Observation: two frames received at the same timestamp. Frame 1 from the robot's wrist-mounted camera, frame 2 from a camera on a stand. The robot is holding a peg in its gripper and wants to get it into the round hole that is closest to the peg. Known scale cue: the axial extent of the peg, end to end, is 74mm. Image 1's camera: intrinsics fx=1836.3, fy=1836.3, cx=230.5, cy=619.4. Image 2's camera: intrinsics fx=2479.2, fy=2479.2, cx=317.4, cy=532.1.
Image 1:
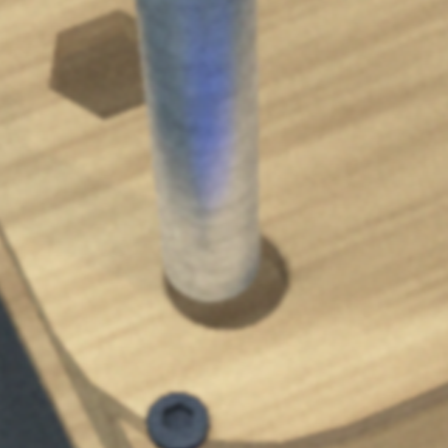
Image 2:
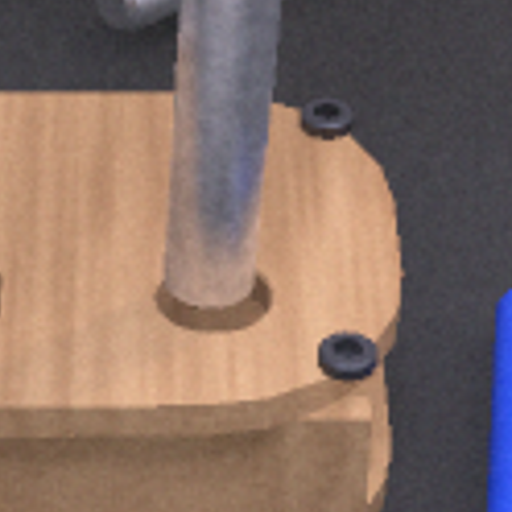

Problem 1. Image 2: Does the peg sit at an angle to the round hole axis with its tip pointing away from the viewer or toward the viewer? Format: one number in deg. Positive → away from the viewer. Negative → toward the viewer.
+2.2
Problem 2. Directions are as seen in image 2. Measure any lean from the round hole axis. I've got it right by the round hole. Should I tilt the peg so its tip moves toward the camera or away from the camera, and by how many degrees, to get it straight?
Tip toward the camera, 2.2°
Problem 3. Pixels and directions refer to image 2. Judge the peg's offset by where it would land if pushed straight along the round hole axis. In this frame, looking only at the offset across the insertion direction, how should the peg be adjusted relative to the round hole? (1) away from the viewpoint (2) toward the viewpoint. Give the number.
1
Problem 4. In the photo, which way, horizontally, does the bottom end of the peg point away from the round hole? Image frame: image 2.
Left
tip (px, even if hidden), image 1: (212, 262)
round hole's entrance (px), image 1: (226, 274)
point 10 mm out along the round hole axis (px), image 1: (224, 203)
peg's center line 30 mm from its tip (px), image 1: (198, 38)
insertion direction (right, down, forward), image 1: [0.01, 0.37, 0.93]
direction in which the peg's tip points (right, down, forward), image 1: [0.02, 0.30, 0.95]
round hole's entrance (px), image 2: (213, 294)
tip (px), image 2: (207, 285)
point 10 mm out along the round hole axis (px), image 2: (213, 199)
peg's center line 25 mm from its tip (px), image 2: (228, 39)
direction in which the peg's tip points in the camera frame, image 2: [-0.09, 0.70, 0.71]
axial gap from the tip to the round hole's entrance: 1.8 mm
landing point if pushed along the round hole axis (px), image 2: (207, 301)
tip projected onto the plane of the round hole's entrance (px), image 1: (212, 274)
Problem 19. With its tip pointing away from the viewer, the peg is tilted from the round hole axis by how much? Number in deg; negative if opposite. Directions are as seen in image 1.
+4.1
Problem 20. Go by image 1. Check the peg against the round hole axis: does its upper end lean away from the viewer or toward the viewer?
toward
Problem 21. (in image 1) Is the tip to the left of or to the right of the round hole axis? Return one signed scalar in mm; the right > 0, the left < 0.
-1.1
